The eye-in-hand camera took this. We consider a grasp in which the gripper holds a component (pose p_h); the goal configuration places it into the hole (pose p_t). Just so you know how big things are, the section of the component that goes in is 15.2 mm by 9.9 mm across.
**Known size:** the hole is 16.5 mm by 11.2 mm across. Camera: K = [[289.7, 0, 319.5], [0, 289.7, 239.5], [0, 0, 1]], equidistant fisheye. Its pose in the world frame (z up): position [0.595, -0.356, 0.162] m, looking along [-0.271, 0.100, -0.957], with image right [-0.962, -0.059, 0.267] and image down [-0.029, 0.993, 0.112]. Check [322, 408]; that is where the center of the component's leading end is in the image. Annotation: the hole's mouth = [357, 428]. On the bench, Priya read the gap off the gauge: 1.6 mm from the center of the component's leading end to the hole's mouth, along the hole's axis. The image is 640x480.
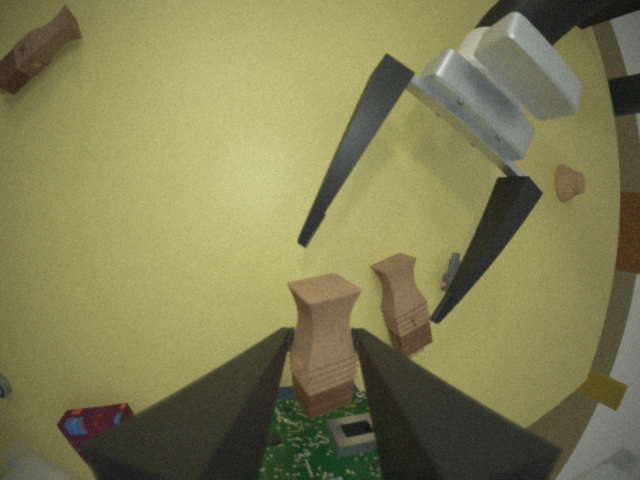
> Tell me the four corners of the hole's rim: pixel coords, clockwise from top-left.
[339, 424], [366, 419], [375, 431], [346, 437]

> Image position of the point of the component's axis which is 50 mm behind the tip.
[322, 341]

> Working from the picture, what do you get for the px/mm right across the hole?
1.8

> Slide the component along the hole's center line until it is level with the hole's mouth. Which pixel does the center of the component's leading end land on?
[321, 410]

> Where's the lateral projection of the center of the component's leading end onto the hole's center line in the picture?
[357, 426]

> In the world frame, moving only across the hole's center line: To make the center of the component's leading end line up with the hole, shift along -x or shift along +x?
-x

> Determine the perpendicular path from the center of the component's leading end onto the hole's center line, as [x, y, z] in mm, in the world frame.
[-13.9, 0.0, 20.5]

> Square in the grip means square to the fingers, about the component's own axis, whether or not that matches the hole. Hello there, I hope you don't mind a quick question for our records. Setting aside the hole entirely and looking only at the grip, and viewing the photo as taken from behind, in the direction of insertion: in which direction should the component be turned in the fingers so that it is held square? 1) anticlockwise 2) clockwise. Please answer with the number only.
2

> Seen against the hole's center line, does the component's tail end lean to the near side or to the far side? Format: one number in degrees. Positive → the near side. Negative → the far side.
11

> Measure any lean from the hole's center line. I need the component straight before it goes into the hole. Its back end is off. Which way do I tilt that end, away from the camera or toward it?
Away from the camera.

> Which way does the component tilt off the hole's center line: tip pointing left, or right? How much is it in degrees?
right, 2°

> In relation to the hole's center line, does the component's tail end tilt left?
yes

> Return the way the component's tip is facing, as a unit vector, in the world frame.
[-0.10, 0.98, -0.16]

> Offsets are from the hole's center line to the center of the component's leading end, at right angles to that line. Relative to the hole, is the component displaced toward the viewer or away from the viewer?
Away from the viewer

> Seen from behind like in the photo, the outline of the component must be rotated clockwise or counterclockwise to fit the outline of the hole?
clockwise

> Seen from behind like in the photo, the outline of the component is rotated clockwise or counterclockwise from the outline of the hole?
counterclockwise

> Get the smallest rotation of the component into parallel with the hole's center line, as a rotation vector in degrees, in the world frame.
[9, 0, -6]
